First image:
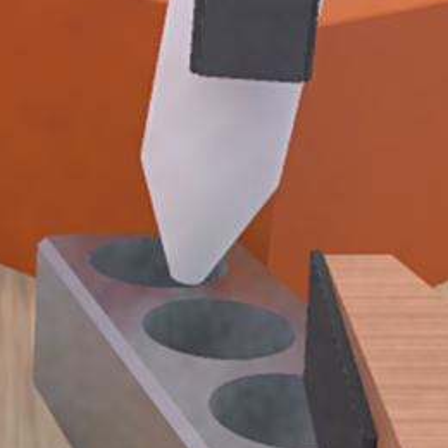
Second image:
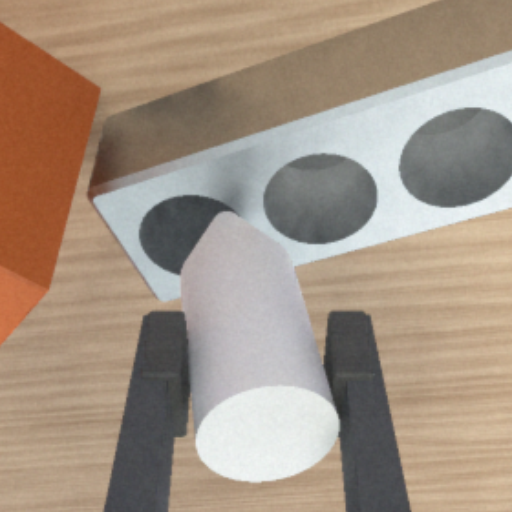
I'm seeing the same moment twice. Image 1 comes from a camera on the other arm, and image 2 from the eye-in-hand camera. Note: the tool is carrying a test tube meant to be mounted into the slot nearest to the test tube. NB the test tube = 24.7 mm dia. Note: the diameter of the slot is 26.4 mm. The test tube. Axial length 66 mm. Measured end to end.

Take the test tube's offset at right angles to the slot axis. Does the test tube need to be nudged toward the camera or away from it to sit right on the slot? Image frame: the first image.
Away from it
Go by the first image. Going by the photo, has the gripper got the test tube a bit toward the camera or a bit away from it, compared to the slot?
A bit toward the camera, 8 mm.
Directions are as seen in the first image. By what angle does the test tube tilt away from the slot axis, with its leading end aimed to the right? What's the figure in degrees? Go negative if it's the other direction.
-6
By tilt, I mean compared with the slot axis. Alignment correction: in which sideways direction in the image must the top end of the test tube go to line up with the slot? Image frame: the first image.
Left
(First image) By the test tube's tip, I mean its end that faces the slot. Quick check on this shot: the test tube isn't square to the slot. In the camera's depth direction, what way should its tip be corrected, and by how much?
Toward the camera, 8°
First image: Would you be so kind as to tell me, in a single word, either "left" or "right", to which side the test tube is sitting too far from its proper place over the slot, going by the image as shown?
right
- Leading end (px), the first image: (187, 275)
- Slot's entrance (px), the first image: (157, 261)
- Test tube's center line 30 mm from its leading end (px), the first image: (218, 126)
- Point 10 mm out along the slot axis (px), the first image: (161, 211)
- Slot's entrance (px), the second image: (193, 238)
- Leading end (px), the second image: (226, 222)
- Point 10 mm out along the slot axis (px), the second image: (191, 266)
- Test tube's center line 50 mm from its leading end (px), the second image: (255, 370)
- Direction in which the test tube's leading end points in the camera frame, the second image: [-0.13, -0.65, 0.75]
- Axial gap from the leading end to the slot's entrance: 1 mm
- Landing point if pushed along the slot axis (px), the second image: (226, 220)
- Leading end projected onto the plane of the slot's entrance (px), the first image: (187, 279)
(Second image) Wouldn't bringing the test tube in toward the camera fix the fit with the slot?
No
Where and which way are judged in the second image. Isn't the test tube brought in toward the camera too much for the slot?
Yes
